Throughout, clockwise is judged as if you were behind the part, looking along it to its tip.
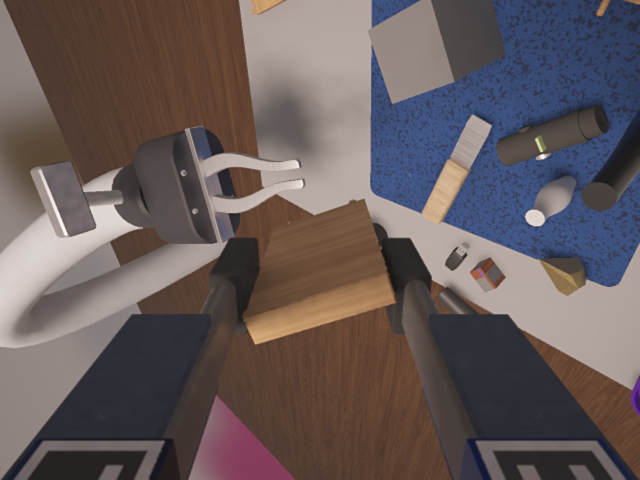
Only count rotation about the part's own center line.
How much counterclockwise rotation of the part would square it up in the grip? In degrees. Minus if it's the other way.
-20

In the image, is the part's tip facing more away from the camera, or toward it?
away
